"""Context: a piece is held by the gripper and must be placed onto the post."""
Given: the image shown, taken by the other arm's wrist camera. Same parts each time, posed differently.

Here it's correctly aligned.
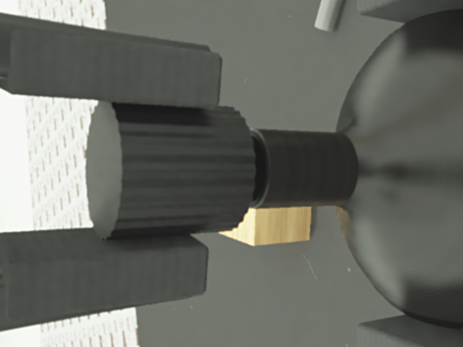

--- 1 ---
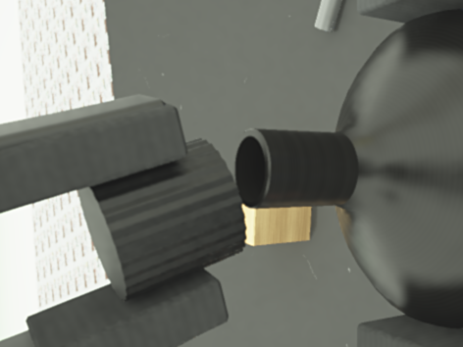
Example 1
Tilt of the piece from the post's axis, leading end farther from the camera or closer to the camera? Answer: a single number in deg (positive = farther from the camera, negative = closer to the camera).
-4
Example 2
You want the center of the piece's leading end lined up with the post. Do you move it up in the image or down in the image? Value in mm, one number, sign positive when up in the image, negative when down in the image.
4
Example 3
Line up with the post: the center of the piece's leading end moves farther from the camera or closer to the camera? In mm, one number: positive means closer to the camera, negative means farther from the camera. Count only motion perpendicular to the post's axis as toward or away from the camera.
3
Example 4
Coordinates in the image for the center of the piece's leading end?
(217, 196)
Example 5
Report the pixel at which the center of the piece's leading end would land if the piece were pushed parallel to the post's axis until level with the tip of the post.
(239, 195)

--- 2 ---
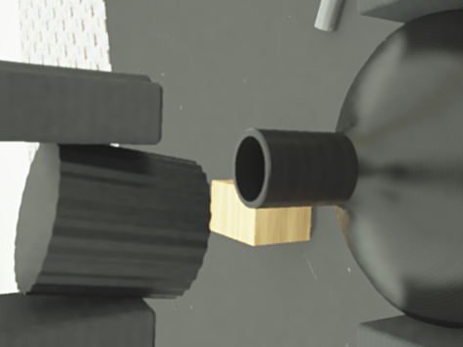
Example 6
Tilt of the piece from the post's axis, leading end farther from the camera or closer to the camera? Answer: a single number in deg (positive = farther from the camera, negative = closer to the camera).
3
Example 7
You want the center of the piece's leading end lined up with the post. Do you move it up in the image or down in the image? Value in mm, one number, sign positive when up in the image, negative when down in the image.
8
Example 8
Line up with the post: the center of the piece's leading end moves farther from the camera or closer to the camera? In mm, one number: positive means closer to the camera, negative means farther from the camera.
-4
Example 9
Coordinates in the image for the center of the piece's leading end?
(178, 228)
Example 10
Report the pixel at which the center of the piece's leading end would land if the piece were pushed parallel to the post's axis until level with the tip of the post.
(262, 223)

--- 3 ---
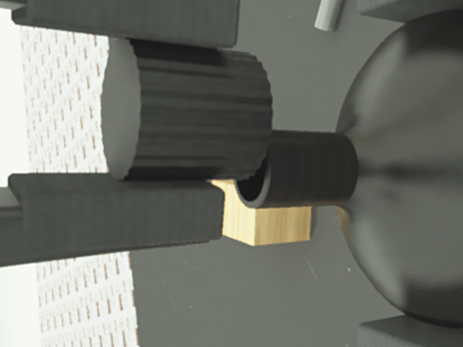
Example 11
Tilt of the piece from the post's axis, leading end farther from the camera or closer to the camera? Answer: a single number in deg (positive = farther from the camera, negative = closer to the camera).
0
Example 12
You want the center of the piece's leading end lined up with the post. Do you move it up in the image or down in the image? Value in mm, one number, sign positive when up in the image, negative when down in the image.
-8
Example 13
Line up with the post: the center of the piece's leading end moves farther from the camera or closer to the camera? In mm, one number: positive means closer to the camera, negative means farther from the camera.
-2
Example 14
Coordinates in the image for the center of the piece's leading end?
(242, 116)
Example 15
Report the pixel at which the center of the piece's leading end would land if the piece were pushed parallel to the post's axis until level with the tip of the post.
(255, 117)

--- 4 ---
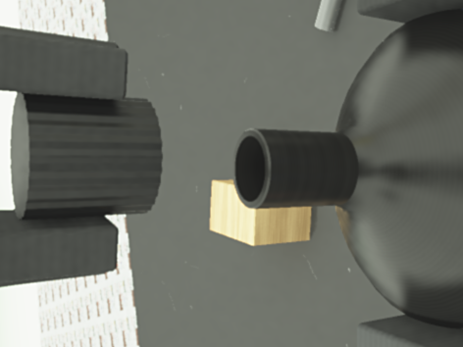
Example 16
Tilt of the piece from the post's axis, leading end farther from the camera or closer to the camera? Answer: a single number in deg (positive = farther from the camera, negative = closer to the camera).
0
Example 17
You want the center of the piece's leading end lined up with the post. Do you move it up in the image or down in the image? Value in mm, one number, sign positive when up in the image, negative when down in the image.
-2
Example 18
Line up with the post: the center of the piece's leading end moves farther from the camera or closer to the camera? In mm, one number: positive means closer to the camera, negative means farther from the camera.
15
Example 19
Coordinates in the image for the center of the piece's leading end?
(142, 156)
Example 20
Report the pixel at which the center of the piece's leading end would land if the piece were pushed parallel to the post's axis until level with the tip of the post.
(209, 156)

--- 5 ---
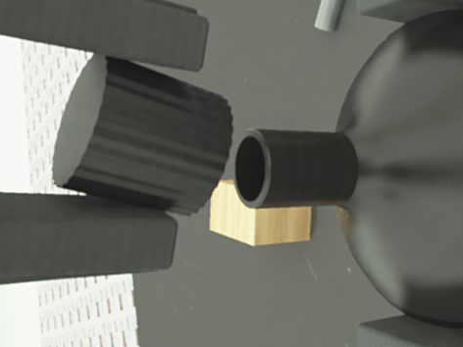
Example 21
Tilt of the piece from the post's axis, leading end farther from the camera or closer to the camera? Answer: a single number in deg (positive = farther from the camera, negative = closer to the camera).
2
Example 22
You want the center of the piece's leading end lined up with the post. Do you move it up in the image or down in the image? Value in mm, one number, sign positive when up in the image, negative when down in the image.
-2
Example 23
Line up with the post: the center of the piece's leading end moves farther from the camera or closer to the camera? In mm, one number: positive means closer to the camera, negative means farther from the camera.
2
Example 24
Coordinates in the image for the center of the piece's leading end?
(200, 154)
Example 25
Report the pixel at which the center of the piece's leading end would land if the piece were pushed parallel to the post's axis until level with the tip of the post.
(243, 155)

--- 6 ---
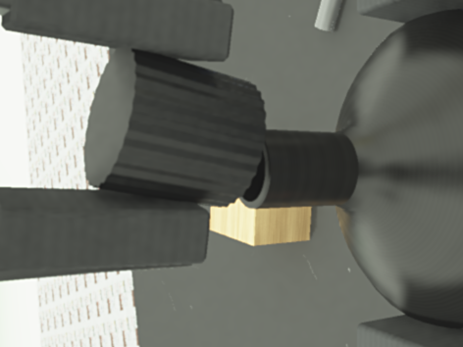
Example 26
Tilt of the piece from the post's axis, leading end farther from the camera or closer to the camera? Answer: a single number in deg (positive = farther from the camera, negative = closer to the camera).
2
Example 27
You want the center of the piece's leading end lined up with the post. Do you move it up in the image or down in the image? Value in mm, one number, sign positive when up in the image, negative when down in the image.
-4
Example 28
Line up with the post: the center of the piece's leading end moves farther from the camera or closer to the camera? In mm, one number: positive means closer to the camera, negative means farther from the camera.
-3
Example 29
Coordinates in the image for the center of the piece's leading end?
(231, 144)
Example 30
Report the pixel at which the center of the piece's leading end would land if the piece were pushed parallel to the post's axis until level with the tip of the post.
(258, 144)

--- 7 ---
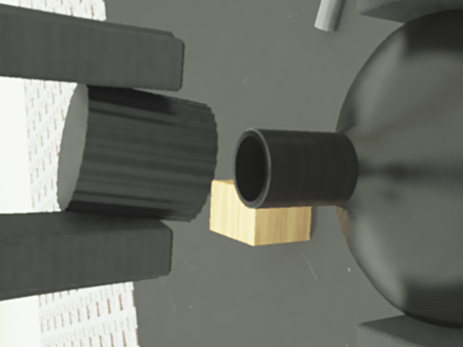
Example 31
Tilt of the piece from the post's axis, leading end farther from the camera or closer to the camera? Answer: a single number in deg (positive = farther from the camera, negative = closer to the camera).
-2
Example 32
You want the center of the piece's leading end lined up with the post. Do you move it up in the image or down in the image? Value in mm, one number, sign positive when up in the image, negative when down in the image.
-1
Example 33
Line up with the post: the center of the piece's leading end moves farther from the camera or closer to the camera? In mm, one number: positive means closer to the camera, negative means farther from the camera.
7
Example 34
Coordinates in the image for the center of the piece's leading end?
(193, 162)
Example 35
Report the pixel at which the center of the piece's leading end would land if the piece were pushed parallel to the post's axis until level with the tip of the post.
(230, 162)
